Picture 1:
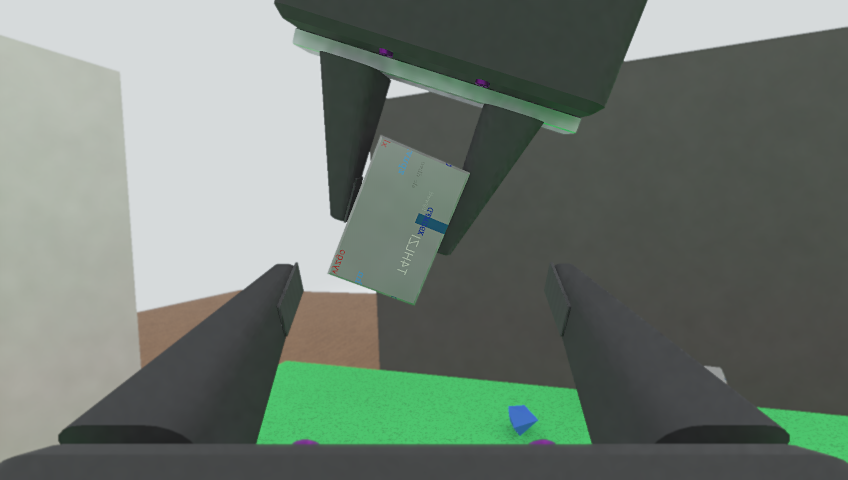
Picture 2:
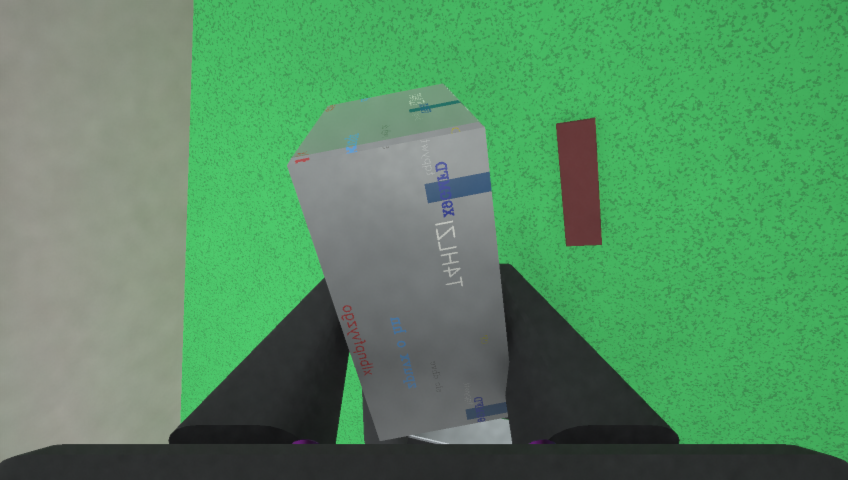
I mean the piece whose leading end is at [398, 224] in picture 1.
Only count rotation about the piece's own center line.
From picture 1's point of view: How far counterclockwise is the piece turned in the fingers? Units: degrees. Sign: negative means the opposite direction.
-5
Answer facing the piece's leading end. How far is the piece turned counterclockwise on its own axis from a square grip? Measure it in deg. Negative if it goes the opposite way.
-5
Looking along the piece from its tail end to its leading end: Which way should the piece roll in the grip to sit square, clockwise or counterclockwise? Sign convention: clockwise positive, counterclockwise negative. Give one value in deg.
5
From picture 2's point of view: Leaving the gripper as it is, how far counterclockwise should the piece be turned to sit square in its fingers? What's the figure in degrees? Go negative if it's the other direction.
-5
